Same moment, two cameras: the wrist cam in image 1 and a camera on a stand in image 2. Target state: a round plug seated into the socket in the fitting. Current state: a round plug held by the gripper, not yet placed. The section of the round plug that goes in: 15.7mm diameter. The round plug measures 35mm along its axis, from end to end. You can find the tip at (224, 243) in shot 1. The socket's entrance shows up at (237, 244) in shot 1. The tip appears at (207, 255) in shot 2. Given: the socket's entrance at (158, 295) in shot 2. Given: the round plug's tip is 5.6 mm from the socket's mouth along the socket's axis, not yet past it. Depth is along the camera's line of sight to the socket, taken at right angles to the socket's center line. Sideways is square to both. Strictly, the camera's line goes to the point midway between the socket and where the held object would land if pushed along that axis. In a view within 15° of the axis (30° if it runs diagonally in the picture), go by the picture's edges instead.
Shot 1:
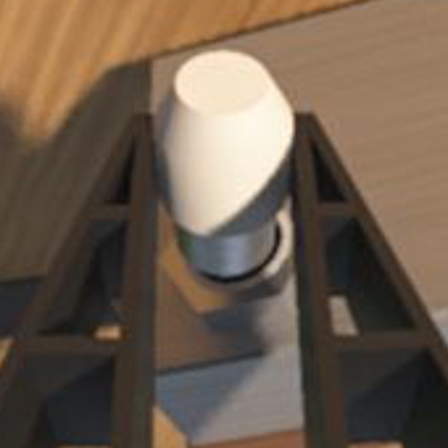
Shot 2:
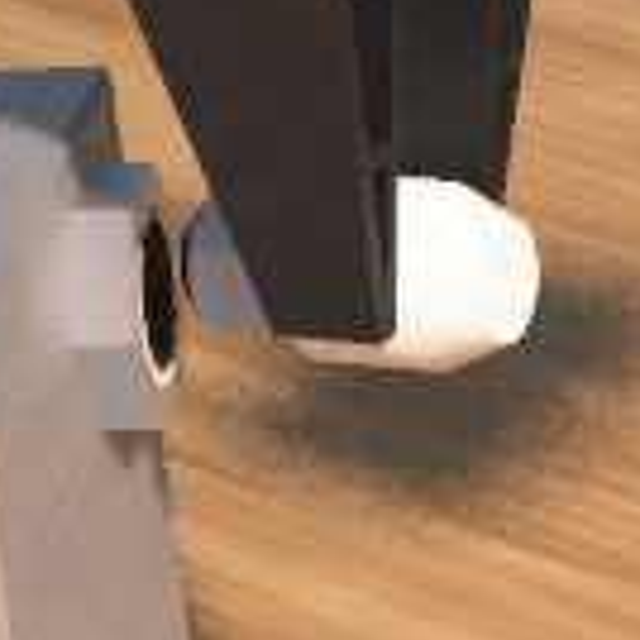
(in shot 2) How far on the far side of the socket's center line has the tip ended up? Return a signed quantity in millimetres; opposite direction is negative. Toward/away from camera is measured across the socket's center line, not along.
-1.2

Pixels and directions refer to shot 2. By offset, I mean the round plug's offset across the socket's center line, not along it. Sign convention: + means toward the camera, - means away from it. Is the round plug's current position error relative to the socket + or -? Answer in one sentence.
The error is +.

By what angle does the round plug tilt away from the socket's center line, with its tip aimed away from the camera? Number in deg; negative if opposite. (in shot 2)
+18

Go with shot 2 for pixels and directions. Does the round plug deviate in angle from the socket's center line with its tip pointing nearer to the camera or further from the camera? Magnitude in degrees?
further, 18°

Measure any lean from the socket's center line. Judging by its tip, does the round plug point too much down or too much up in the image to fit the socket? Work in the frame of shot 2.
up

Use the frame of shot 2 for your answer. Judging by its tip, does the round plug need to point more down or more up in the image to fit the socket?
down

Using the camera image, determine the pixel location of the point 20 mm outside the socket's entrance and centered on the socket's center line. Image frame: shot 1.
(193, 168)

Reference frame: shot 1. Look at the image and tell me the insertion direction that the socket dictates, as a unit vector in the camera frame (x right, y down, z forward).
[0.28, 0.71, 0.65]

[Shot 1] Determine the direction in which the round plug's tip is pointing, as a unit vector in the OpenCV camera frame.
[-0.05, 0.75, 0.66]

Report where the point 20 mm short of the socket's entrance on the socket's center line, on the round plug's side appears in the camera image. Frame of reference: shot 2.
(348, 286)

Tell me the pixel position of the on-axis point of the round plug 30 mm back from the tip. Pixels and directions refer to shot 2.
(465, 278)

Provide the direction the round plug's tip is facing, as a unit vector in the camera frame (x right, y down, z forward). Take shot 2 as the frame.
[-0.92, -0.11, 0.37]

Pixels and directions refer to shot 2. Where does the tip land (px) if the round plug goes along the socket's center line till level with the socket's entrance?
(153, 258)

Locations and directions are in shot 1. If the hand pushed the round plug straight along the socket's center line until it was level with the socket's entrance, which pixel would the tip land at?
(236, 263)

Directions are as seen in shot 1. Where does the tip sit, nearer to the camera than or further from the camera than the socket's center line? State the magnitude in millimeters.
nearer, 3.6 mm
